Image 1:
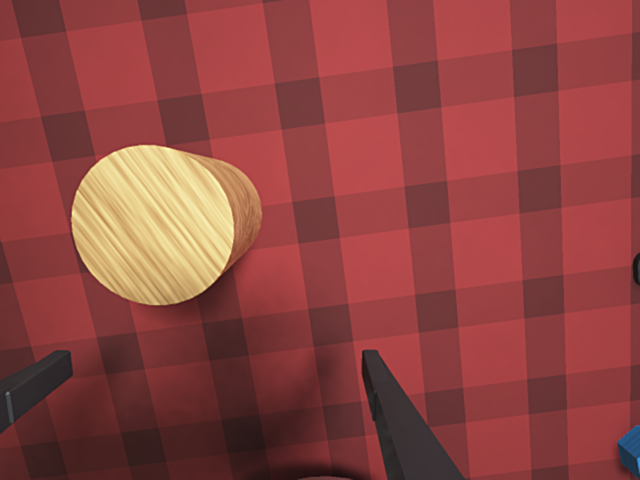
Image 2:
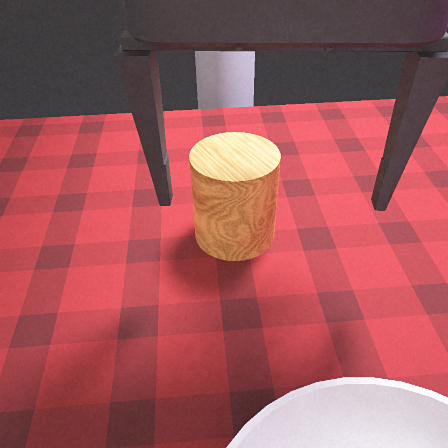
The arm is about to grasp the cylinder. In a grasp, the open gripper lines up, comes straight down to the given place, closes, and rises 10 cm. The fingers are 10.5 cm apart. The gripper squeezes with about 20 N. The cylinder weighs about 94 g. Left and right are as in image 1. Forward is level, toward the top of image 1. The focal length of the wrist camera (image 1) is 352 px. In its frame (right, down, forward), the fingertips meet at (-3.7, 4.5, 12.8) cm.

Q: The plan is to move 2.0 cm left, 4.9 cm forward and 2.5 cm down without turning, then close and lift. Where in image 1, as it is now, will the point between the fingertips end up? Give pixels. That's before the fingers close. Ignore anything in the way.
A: (179, 220)

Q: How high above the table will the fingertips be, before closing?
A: 4.0 cm

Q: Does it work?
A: Yes
